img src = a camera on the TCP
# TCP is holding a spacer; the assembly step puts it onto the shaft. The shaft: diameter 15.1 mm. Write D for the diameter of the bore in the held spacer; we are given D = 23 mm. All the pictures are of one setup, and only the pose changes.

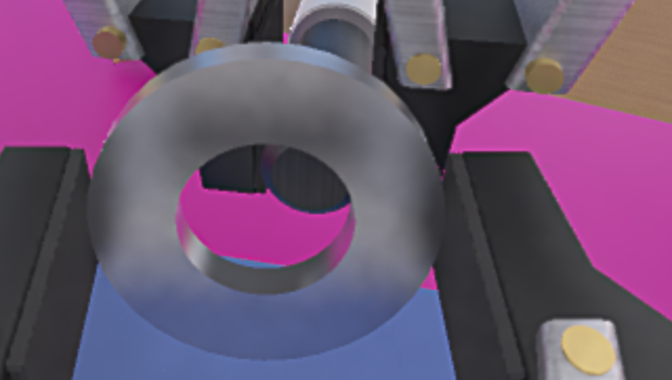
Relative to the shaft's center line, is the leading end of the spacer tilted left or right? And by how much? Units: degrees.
left, 9.2°

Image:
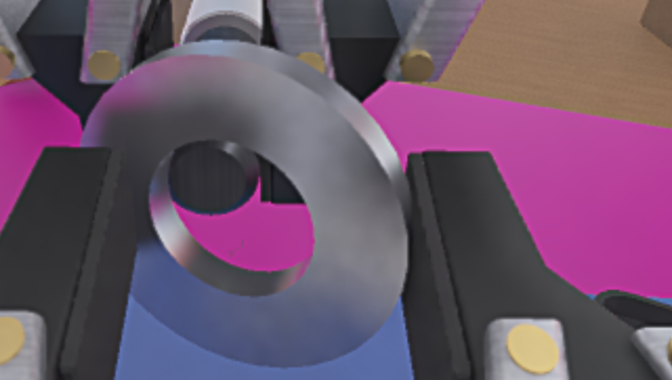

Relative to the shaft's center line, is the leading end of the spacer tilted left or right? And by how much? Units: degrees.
right, 20.2°

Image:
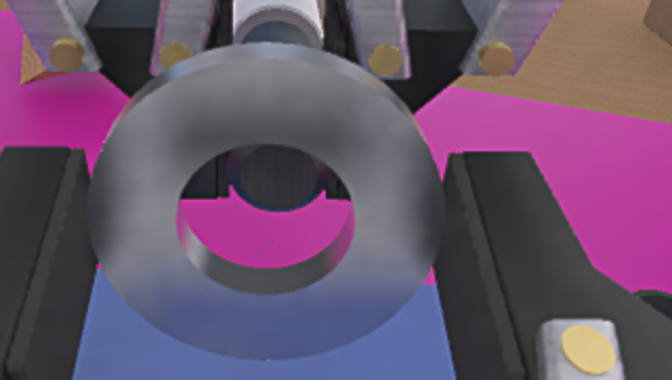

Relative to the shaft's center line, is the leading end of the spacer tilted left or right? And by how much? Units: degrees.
0.0°
